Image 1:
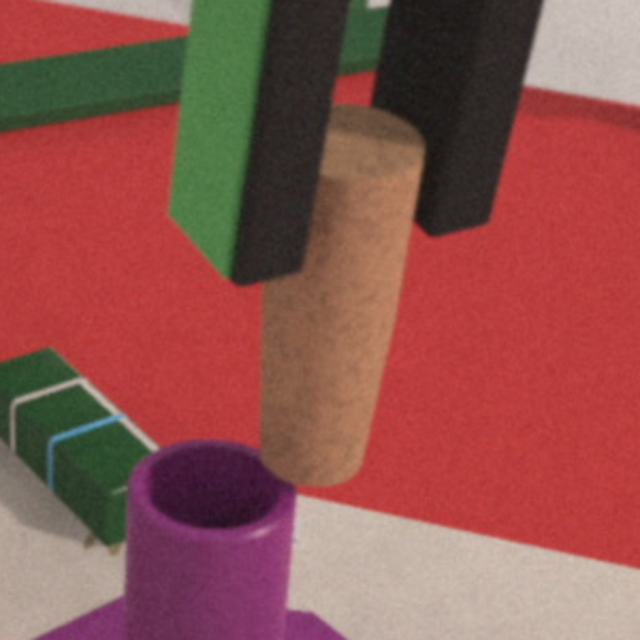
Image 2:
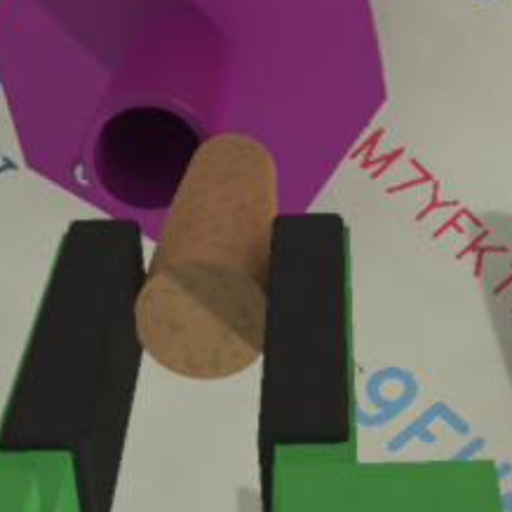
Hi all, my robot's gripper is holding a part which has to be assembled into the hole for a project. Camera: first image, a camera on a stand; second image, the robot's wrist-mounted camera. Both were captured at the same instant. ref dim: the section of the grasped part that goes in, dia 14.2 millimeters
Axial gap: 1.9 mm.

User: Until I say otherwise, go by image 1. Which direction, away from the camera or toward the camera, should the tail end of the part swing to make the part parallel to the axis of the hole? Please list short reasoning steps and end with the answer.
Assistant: Tip at [310, 453]
30 mm back along its center line: [338, 226]
If it were straight, that would be at [333, 216]
The difference has a component of 8.3 px toward the camera
At about 4.69 px/mm, that's 8.3 / 4.69 = 1.8 mm
Its tail end leans asin(1.8 / 30) = 3° that way, so its tip points away from the camera
So: away
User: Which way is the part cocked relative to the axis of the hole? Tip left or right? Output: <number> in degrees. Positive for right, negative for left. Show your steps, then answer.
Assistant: Tip at [310, 453]
30 mm back along its center line: [338, 226]
If it were straight, that would be at [333, 216]
The difference has a component of 5.0 px right
At about 9.78 px/mm, that's 5.0 / 9.78 = 0.5 mm
Its tail end leans asin(0.5 / 30) = 1° that way, so its tip points left
So: -1
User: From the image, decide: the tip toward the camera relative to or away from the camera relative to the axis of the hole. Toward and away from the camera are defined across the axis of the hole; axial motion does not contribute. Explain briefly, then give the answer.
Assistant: Image 1: tip at [310, 453], hole at [212, 486]
Image 2: tip at [233, 172], hole at [148, 158]
Let g be the gap along the axis, d the offset away from image 1's camera, and s the offset to the right in image 1
s ≈ 10.6 mm
In image 1 it looks 4.4 mm out along the axis: 0.8 g + 0.6 d - 0.02 s = 4.4
In image 2 it looks -2.0 mm out along the axis: 0.36 g - 0.91 d + 0.18 s = -2.0
Solving: g = 2.0 mm, d = 5.1 mm
So: away
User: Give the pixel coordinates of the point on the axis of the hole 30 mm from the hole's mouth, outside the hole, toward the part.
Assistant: [227, 249]
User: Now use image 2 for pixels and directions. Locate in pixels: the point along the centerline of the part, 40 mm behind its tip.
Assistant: [203, 321]
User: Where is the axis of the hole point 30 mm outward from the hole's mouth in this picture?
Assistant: [116, 246]
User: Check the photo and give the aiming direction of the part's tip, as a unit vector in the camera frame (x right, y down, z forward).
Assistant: [0.01, -0.41, 0.91]
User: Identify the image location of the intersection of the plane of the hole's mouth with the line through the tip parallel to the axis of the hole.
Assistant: [233, 167]
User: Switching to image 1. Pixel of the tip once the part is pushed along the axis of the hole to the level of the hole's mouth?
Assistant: [309, 466]
